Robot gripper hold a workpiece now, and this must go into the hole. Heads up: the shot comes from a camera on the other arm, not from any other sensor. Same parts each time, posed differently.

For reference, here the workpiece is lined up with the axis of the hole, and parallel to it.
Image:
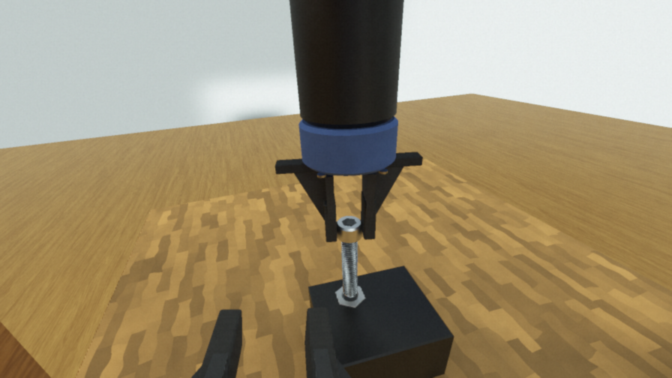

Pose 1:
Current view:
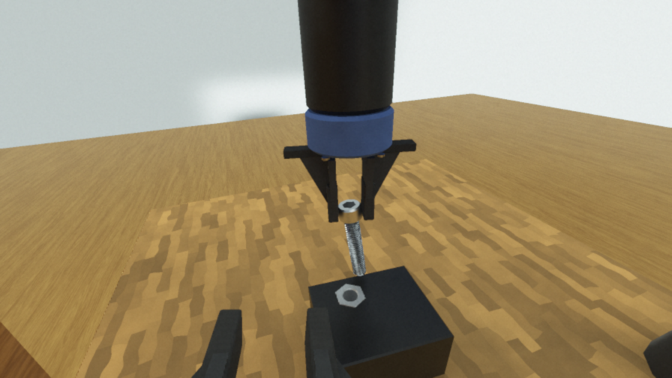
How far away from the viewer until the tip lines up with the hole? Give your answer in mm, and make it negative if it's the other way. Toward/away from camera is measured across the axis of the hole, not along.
-21.6
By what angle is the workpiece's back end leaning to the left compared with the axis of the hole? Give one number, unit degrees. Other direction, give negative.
7
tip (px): [359, 271]
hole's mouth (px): [350, 294]
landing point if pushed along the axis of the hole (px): [359, 275]

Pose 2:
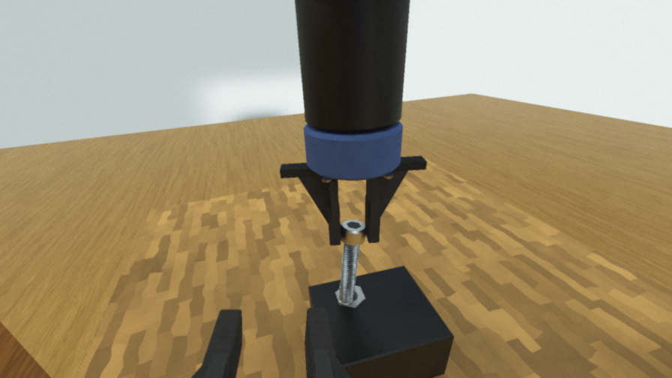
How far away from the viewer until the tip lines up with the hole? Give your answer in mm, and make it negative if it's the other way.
5.9
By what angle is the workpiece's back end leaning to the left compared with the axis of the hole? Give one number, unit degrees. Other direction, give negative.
-6
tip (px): [345, 299]
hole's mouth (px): [350, 294]
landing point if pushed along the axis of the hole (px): [345, 300]
